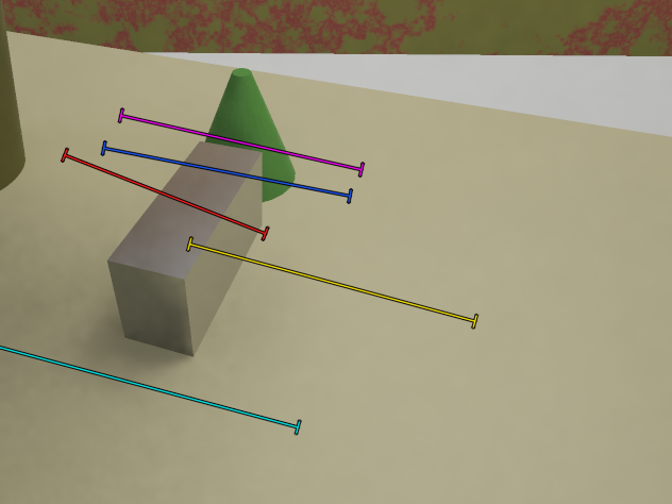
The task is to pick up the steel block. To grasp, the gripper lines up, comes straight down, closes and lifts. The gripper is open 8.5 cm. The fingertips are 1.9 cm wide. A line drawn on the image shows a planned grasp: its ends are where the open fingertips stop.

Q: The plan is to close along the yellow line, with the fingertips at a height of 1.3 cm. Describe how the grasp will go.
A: A finger hits the steel block on the way in.
